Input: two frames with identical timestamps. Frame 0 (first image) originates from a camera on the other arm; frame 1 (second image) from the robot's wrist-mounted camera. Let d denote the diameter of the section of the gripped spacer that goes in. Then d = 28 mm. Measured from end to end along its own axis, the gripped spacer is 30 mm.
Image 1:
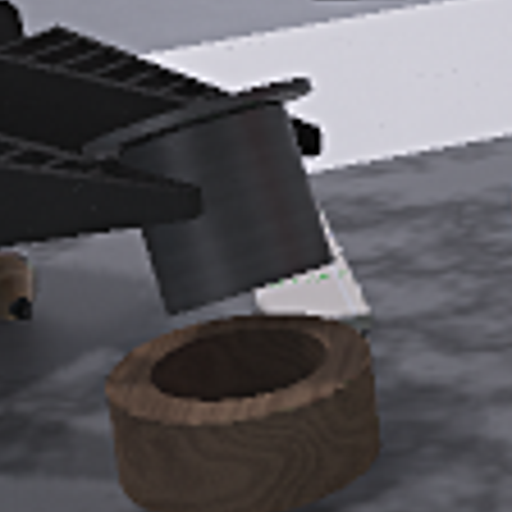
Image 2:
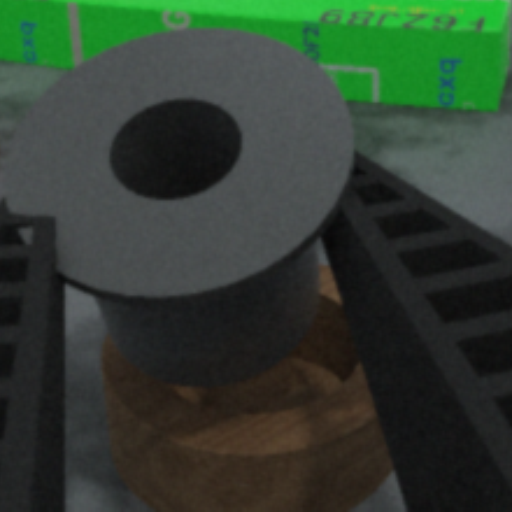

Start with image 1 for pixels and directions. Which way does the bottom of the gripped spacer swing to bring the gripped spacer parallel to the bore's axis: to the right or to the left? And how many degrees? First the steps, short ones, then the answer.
Bottom at (251, 289)
20 mm back along its center line: (214, 170)
If it were straight, that would be at (236, 171)
The difference has a component of 22.0 px to the left
At about 6.34 px/mm, that's 22.0 / 6.34 = 3.5 mm
Its top leans asin(3.5 / 20) = 10° that way, so its bottom points to the right
Answer: left, 10 degrees
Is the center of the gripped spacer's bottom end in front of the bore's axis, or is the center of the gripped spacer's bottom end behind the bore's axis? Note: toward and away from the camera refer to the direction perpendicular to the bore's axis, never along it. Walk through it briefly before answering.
Image 1: bottom at (251, 289), bore at (238, 363)
Image 2: bottom at (211, 292), bore at (258, 343)
Let g be the gap along the axis, d the offset away from image 1's camera, and s the offset to the right in image 1
s ≈ 3.5 mm
In image 1 it looks 11.3 mm out along the axis: 0.92 g + 0.39 d = 11.3
In image 2 it looks 6.9 mm out along the axis: 0.77 g - 0.48 d + 0.42 s = 6.9
Solving: g = 10.2 mm, d = 5.0 mm
Answer: behind
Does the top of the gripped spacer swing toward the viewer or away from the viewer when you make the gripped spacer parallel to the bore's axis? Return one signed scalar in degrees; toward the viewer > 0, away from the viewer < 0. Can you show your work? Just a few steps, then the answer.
If it were straight, the gripped spacer would be seen about 69° from end-on
It's seen about 89° from end-on
Its top leans 89 - 69 = 20° away from the viewer, so its bottom points toward the viewer
Answer: 20
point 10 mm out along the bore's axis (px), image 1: (231, 304)
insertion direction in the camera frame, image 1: [0.08, 0.96, 0.26]
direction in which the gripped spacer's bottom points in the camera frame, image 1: [0.31, 0.95, -0.05]
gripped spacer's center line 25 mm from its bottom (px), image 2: (182, 174)
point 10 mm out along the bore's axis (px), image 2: (257, 285)
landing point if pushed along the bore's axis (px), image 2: (213, 351)
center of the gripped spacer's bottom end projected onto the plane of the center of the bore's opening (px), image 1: (259, 348)
